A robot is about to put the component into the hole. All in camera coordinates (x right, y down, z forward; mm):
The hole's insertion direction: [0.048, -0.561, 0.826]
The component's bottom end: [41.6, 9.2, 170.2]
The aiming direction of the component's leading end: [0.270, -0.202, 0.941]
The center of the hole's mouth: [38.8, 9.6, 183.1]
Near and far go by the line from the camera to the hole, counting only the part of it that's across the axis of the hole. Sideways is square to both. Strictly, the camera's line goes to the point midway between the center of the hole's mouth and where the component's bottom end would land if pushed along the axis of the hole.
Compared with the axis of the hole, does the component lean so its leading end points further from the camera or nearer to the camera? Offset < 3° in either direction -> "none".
further
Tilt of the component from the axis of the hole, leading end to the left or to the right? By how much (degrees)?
6° right
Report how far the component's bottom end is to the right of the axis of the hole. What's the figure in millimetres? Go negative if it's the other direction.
5.5
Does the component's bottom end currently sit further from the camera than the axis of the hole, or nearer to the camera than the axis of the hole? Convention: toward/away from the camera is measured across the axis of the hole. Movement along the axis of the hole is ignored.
nearer
